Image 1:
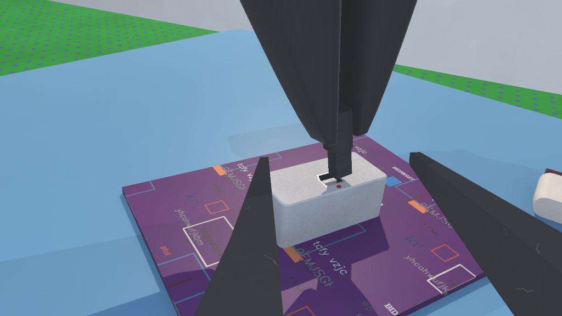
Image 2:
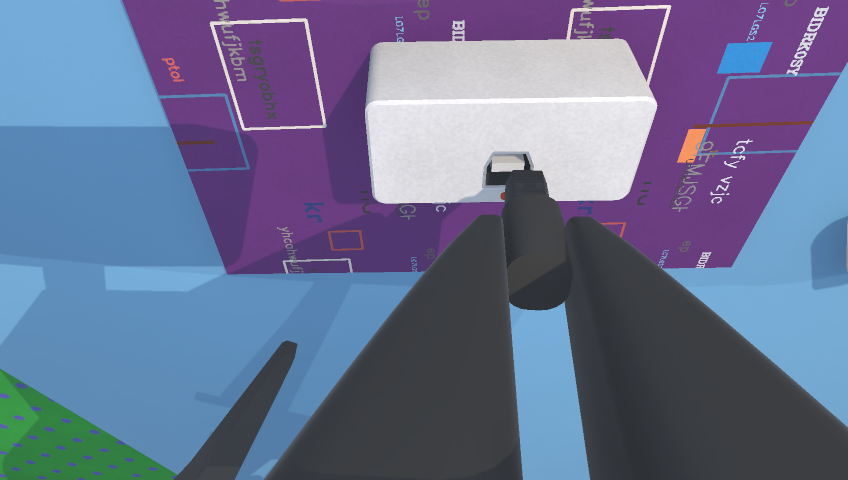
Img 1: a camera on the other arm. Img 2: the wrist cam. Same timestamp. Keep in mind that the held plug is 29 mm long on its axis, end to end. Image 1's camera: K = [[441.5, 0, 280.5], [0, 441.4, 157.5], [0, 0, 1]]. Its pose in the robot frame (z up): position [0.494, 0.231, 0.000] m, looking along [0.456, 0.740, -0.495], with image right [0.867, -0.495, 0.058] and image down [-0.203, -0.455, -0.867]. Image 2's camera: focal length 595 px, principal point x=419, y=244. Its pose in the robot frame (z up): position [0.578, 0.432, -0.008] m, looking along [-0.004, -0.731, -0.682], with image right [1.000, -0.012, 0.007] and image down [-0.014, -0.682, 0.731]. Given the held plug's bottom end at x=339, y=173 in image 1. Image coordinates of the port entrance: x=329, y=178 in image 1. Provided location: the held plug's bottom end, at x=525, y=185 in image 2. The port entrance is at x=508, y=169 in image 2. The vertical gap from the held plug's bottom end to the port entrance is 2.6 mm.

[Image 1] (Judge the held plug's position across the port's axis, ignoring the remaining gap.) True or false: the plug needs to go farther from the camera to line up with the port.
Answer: False
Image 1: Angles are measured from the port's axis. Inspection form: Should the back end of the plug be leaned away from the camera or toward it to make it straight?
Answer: The back end should be leaned 4° toward the camera.
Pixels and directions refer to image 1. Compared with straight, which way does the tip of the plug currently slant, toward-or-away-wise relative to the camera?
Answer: Toward the camera
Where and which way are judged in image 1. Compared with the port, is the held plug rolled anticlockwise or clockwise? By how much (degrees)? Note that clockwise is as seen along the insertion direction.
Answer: 1° anticlockwise
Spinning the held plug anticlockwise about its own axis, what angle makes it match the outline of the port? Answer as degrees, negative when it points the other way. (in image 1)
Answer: -1
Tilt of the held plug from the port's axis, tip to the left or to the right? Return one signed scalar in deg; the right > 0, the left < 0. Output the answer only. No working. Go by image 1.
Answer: 9
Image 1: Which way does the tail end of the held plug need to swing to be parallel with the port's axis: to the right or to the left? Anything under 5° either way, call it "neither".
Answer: right
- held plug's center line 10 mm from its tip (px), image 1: x=338, y=152
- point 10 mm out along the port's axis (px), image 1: x=332, y=158
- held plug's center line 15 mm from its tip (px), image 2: x=531, y=230
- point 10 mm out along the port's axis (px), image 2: x=514, y=204
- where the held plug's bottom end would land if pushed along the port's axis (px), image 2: x=524, y=176
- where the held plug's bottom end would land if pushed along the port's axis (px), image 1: x=338, y=179
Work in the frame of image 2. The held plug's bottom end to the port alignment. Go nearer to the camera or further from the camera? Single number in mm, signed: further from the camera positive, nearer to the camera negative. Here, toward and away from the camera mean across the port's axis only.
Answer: -3
